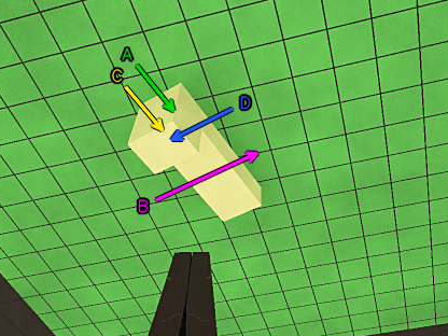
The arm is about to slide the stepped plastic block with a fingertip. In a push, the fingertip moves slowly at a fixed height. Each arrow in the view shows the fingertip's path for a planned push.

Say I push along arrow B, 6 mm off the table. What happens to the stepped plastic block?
It slides, and turns counterclockwise by about 55° (seen from above).
